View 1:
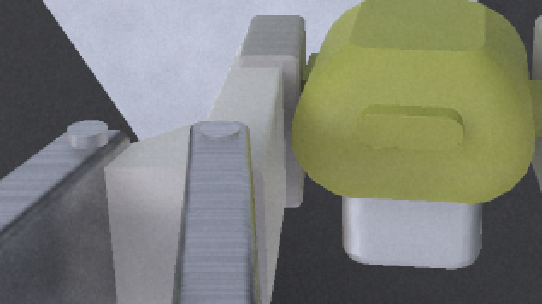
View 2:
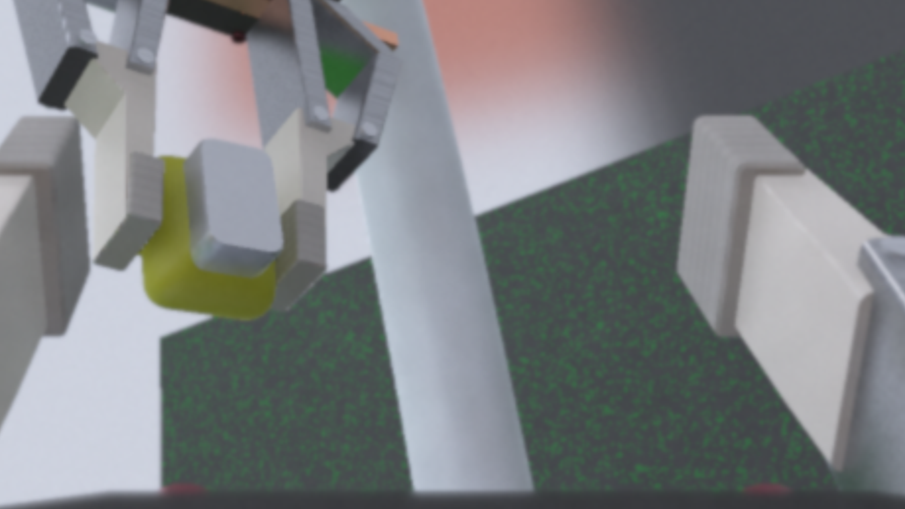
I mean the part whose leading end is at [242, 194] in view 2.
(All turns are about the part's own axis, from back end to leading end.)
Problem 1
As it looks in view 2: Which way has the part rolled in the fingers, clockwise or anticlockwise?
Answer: Anticlockwise
